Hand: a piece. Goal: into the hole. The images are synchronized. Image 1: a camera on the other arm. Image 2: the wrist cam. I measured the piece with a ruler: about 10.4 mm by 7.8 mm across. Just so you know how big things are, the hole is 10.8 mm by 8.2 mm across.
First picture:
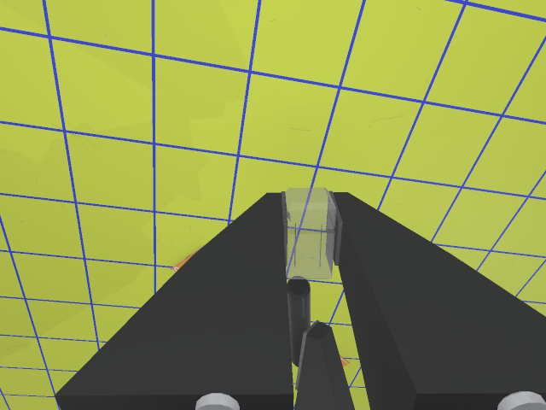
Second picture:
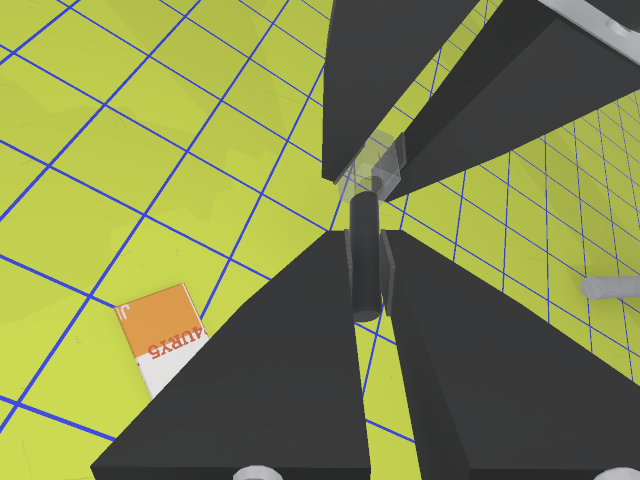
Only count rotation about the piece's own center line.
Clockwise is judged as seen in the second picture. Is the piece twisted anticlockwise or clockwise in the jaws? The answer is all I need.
clockwise
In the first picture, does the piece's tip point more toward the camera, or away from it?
toward
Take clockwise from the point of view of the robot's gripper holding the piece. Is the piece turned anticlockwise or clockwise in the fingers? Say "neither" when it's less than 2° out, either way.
clockwise
